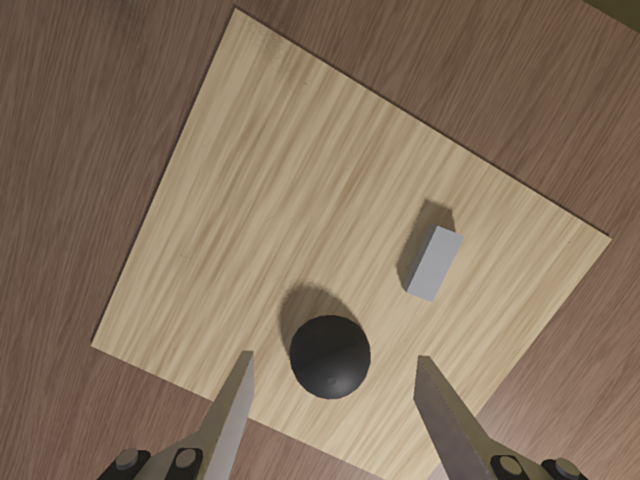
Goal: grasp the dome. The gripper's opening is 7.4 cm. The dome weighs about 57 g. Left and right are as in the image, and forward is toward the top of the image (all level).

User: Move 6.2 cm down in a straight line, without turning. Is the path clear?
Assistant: Yes.
